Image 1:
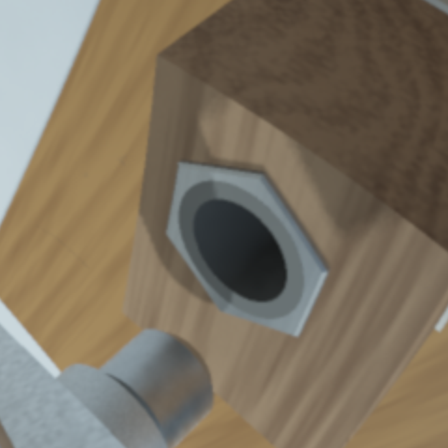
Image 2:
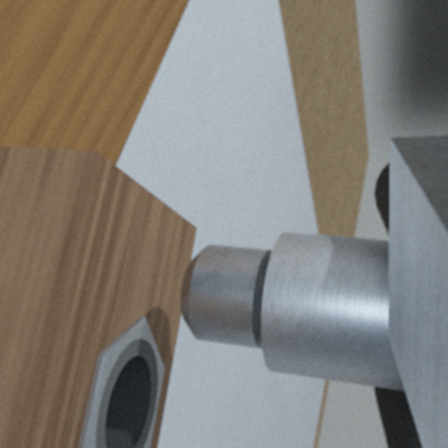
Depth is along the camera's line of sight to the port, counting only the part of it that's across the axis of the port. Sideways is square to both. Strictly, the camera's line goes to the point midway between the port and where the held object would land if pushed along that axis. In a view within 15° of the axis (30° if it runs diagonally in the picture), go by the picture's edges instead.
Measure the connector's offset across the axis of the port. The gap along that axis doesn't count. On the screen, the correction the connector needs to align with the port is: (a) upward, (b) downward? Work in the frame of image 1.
(a) upward
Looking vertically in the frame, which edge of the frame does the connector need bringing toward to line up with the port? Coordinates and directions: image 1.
The top edge
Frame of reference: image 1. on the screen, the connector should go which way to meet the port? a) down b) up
b
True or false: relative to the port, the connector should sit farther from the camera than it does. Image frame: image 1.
False
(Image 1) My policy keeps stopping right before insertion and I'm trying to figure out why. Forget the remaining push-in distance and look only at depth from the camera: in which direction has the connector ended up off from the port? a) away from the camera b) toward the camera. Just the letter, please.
a
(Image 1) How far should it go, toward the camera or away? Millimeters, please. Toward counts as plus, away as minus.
+17 mm
